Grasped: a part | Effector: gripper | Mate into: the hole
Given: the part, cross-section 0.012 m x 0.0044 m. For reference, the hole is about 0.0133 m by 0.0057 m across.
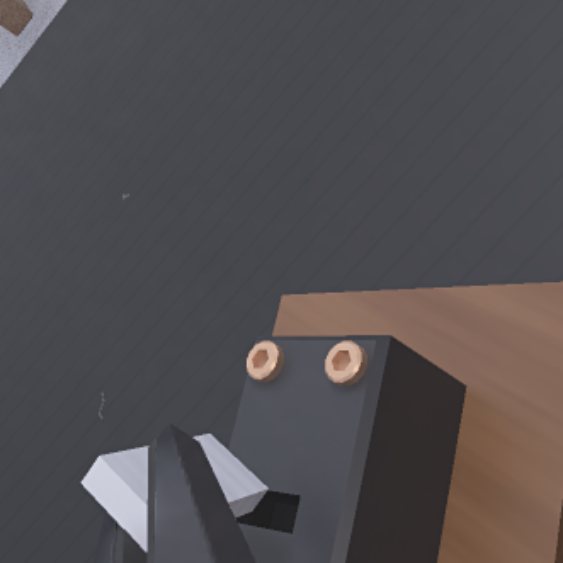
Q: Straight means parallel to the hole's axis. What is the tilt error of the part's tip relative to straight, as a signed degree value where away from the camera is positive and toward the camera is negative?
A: +23°
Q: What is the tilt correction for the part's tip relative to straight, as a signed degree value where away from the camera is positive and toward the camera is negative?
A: -23°
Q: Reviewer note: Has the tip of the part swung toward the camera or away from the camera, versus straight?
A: The tip has swung 23° away from the camera.
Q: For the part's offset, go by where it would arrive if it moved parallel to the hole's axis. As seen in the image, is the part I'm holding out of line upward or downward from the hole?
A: upward
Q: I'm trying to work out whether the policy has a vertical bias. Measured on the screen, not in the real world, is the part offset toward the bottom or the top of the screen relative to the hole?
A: Top
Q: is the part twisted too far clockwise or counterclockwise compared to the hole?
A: clockwise
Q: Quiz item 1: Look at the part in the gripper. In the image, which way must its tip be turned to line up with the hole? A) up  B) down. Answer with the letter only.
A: B
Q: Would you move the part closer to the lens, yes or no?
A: No
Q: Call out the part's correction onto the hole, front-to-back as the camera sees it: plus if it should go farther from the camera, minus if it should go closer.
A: +0.7 mm
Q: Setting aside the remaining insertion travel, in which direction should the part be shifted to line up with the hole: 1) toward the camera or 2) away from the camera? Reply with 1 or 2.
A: 2
